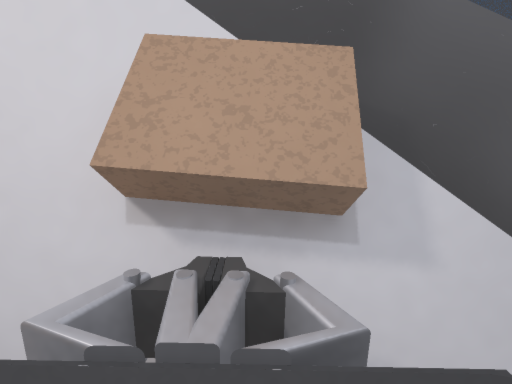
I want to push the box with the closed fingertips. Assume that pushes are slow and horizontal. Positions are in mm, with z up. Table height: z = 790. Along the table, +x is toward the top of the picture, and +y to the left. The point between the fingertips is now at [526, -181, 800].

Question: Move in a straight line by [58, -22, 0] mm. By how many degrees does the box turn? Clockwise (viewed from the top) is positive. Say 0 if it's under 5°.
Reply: -19
